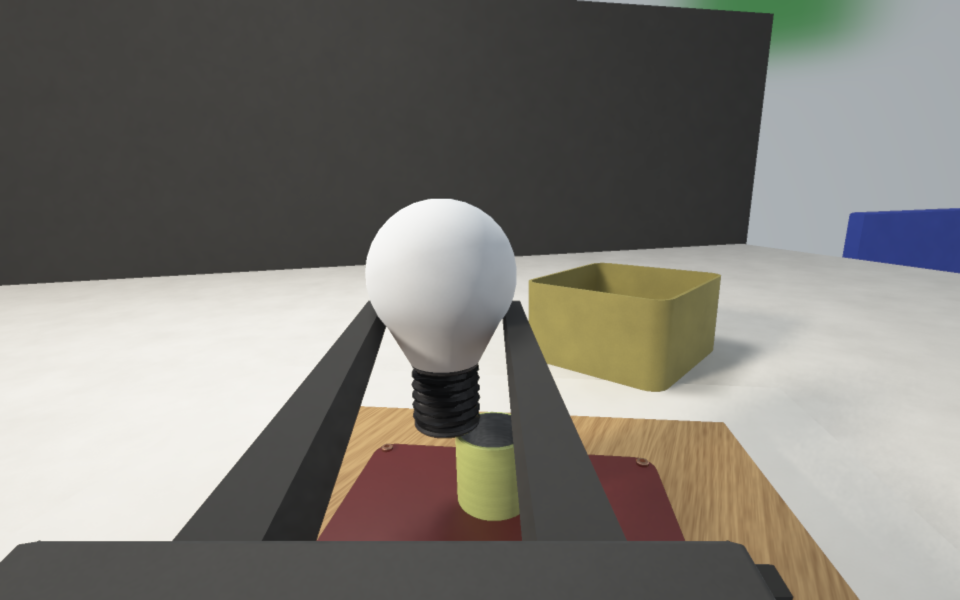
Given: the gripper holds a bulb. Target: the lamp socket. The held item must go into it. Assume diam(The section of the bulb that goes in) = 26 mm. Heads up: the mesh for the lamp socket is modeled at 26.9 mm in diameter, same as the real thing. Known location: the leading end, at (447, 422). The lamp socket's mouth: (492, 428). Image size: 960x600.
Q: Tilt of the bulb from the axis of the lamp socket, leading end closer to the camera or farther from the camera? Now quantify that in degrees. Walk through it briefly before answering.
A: If it were straight, the bulb would be seen about 62° from end-on
It's seen about 61° from end-on
Its upper end leans 62 - 61 = 1° closer to the camera, so its leading end points farther from the camera
Final answer: 1° farther
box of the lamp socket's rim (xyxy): [458, 412, 527, 447]
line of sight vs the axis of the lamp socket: 61°
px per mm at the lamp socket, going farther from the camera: 1.3
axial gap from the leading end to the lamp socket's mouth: 4.2 mm
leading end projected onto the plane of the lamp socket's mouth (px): (447, 432)
